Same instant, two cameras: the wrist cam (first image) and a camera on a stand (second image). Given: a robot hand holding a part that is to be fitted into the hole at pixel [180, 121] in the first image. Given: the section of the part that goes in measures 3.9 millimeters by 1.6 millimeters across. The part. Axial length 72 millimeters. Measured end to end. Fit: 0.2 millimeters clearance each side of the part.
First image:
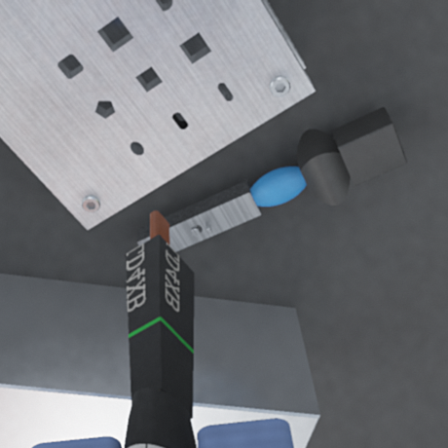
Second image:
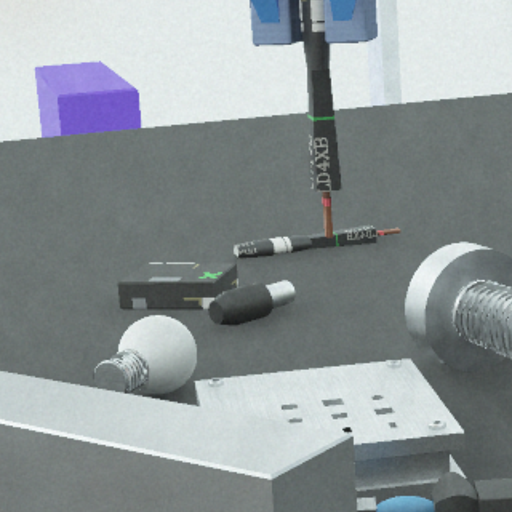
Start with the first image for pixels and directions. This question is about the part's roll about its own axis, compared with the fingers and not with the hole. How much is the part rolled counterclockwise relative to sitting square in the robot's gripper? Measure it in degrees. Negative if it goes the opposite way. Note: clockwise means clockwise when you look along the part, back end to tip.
+29

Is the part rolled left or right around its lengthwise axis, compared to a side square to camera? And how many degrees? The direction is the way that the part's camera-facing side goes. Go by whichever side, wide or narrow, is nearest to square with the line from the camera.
left, 36°

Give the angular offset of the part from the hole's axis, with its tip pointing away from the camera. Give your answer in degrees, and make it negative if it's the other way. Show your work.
If it were straight, the part would be seen about 34° from end-on
It's seen about 34° from end-on
Its back end leans 34 - 34 = 0°
So: 0

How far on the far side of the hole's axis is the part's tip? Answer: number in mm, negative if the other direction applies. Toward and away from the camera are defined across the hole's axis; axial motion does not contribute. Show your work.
The first image: tip at (159, 219), hole at (180, 121)
The second image: tip at (329, 236), hole at (347, 430)
Let g be the gap along the axis, d the offset away from the first image's camera, and s the offset to the right in the first image
s ≈ -4.7 mm
In the first image it looks 15.1 mm out along the axis: 0.45 g + 0.89 d + 0.03 s = 15.1
In the second image it looks 47.2 mm out along the axis: 0.94 g - 0.3 d - 0.13 s = 47.2
Solving: g = 47.4 mm, d = -6.8 mm
So: -6.8
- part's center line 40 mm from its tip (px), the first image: (162, 407)
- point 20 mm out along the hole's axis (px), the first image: (183, 168)
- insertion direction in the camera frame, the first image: [-0.03, -0.64, 0.77]
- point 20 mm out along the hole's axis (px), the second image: (342, 352)
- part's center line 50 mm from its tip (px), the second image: (315, 28)
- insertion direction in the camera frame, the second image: [0.06, 0.97, 0.24]
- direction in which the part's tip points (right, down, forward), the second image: [0.06, 0.97, 0.23]
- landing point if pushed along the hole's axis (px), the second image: (340, 419)
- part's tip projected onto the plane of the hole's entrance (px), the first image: (156, 92)

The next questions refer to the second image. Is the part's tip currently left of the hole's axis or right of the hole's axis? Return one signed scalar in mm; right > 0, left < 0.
-1.5

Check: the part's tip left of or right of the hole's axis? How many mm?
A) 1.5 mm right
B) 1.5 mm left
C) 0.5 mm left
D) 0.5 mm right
B

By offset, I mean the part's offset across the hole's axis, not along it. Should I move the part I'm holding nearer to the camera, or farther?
I should move it nearer.

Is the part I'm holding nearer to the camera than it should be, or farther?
It's farther than it should be.
